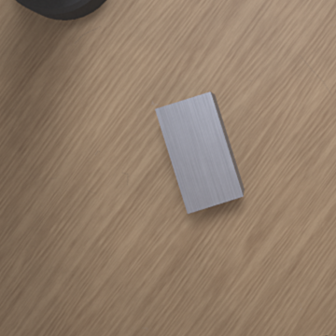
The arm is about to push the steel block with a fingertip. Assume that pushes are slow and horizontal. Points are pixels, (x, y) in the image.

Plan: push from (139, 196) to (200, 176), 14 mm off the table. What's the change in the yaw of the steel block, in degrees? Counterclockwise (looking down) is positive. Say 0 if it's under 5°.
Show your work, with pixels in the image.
In the image, it goes mostly right.
The center of mass is at (201, 151).
The push's line passes below the center of mass.
Pushing right, below the center of mass, turns it counterclockwise.
Answer: 26
